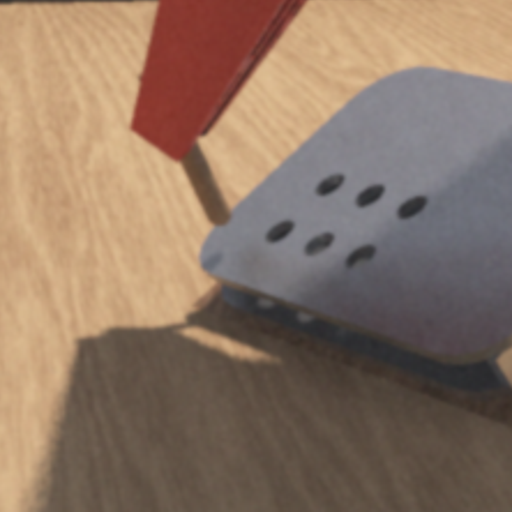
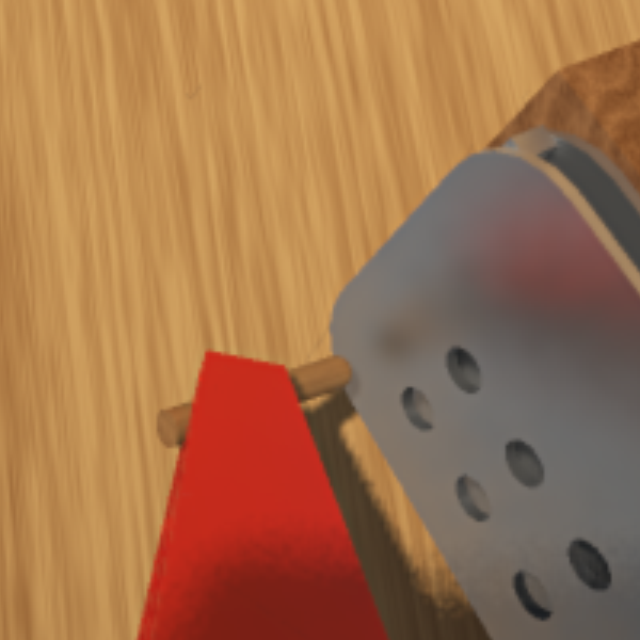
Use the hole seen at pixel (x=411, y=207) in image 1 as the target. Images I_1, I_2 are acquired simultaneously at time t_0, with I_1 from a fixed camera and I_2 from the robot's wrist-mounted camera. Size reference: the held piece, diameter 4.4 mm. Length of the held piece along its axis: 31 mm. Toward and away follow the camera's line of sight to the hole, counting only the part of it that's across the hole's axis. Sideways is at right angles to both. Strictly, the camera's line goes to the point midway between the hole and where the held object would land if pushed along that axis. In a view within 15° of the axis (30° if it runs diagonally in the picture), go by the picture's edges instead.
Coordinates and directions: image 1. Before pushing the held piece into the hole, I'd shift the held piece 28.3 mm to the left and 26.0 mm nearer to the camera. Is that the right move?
Not yet. That move goes the wrong way. Swing the held piece's back end 7° to the left and 8° nearer to the camera, pivoting on its tip. Shift the held piece 28.3 mm to the right and 26.0 mm nearer to the camera. Then guide it straight in.
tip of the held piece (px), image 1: (224, 224)
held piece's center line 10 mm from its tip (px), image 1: (200, 175)
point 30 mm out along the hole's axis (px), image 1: (324, 67)
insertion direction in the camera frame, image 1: [0.48, 0.72, 0.50]
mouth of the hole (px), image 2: (589, 565)
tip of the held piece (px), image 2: (347, 368)
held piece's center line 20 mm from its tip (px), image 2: (235, 406)
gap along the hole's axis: 3.4 mm
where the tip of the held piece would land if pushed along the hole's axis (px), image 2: (365, 359)
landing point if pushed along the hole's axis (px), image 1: (234, 239)
